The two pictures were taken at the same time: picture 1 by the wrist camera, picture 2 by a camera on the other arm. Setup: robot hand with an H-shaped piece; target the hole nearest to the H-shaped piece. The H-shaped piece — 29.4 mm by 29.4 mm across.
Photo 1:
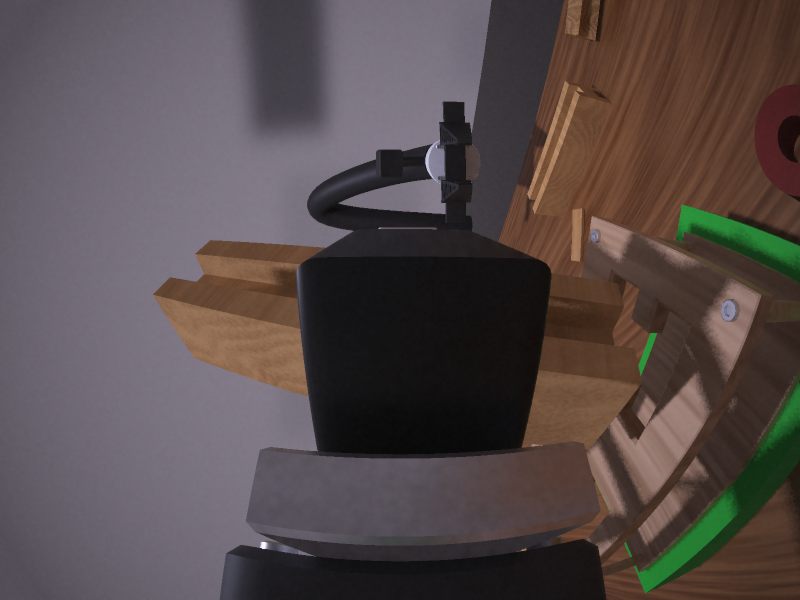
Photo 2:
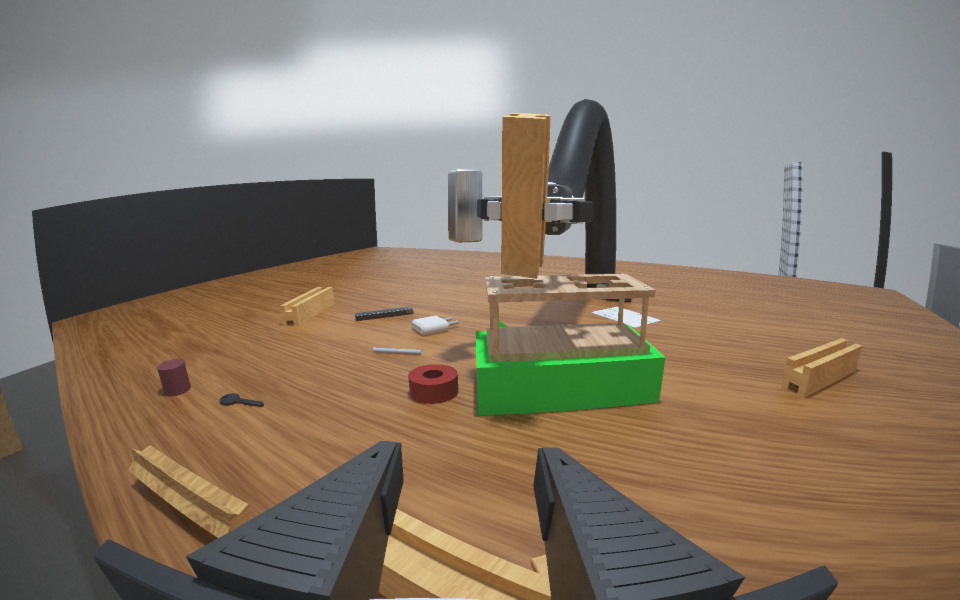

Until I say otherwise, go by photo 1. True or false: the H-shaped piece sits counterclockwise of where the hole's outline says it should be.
False.
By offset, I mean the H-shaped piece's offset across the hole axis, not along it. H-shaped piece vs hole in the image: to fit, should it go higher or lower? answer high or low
high
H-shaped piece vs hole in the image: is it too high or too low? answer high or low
low
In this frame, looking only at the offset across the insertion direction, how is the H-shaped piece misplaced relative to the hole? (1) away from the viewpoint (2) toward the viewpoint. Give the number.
2
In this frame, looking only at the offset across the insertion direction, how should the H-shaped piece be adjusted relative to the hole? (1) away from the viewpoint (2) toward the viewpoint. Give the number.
1
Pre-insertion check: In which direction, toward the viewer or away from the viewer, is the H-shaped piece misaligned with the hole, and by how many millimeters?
Toward the viewer, 5 mm
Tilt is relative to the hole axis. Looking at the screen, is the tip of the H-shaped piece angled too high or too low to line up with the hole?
Too low
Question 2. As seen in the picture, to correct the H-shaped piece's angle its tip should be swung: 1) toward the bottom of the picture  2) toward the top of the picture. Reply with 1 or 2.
2
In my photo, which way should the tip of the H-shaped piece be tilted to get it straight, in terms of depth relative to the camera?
Away from the camera
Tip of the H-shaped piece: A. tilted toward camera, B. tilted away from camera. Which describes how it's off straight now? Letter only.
A
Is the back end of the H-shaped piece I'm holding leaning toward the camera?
No.
